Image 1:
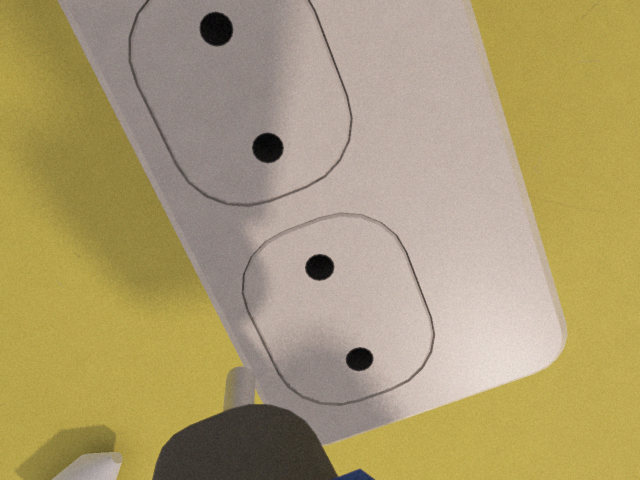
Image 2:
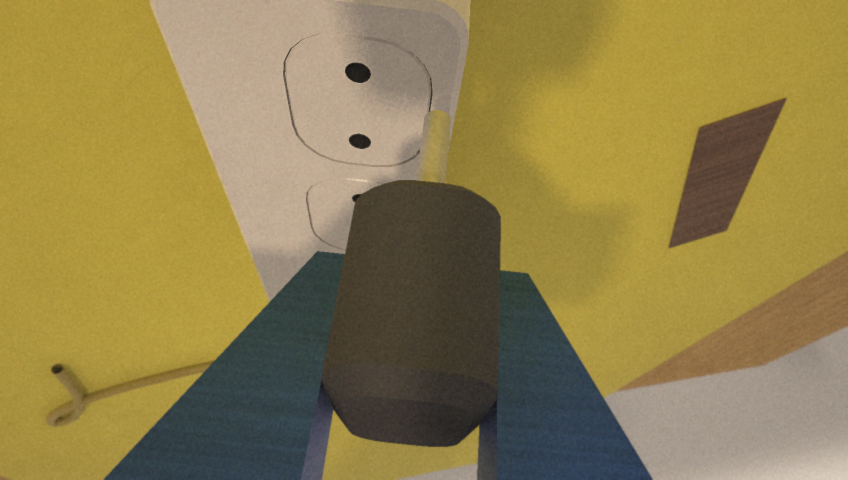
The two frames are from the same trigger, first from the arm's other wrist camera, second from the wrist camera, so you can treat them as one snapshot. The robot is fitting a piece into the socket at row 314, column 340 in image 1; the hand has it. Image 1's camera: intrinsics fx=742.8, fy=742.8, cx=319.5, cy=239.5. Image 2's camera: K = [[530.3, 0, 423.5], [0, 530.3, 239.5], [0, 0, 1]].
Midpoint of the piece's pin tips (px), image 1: (267, 424)
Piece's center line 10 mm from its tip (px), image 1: (266, 466)
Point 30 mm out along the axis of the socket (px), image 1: (355, 422)
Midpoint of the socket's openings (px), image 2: (358, 109)
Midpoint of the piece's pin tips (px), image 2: (433, 155)
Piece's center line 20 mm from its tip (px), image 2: (423, 252)
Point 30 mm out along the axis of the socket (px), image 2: (335, 236)
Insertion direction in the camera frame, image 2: [0.07, -0.85, 0.52]
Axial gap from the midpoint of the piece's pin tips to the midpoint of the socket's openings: 14.7 mm
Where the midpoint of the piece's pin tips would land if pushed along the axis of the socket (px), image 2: (438, 96)
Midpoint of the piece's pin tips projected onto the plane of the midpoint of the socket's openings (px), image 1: (269, 372)
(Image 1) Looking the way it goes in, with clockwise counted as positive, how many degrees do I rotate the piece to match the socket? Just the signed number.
+2
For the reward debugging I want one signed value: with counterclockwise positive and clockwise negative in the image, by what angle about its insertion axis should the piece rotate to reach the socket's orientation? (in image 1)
-2°
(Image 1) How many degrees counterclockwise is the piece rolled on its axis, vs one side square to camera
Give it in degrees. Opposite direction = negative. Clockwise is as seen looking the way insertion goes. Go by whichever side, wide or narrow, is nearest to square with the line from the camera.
26
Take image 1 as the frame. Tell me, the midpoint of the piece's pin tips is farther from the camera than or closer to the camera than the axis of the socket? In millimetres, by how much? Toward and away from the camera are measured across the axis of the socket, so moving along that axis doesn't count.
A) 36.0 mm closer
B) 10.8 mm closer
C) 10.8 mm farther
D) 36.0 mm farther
C
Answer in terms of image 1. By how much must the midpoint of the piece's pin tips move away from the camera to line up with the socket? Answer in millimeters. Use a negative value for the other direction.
-10.8
